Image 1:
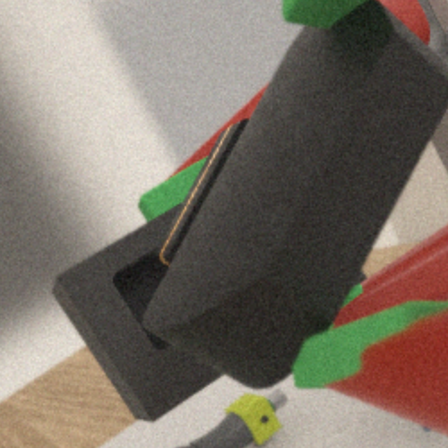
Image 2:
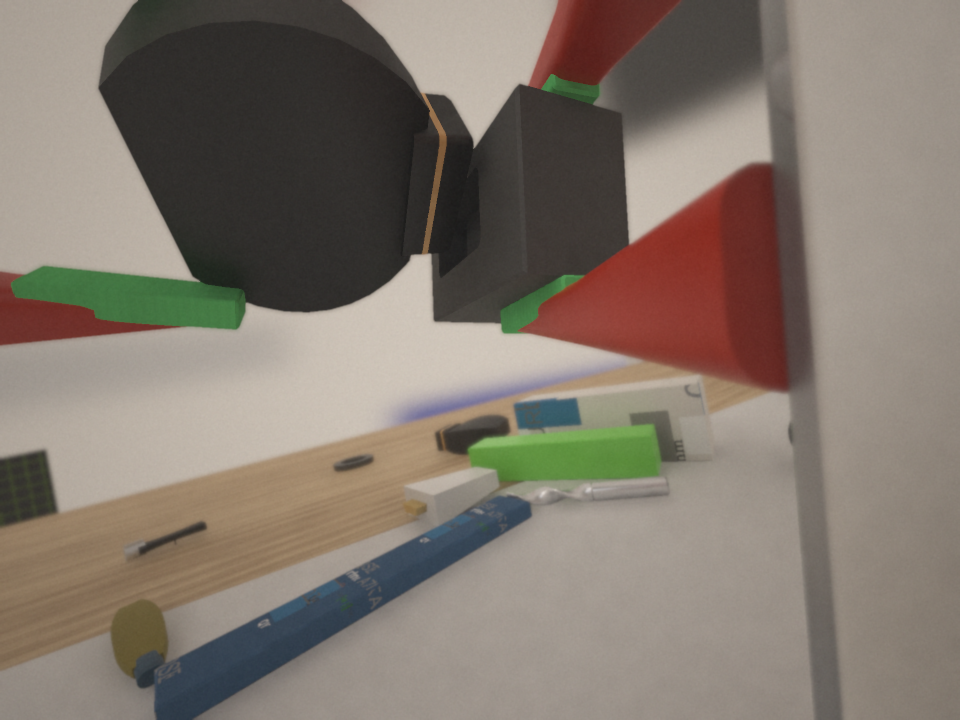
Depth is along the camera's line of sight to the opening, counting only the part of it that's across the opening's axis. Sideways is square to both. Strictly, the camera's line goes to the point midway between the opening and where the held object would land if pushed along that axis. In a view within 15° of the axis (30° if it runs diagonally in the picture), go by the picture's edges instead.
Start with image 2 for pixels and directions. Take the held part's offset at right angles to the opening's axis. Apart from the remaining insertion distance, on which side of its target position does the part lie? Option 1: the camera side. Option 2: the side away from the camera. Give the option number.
1
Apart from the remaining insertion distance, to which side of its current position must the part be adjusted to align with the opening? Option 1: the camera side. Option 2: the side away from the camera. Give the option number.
2
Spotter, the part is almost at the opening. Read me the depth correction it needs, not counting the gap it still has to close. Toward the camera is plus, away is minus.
-5 mm
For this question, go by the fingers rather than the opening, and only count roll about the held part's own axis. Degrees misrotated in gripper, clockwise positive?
+28°
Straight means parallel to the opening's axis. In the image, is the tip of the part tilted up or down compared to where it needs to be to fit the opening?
up
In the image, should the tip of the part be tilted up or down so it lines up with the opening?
down
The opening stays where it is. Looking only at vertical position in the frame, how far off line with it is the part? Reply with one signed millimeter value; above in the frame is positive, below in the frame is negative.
+11 mm
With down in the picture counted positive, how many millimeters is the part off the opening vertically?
-11 mm
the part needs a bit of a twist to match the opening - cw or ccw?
cw
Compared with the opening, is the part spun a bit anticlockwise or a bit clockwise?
anticlockwise
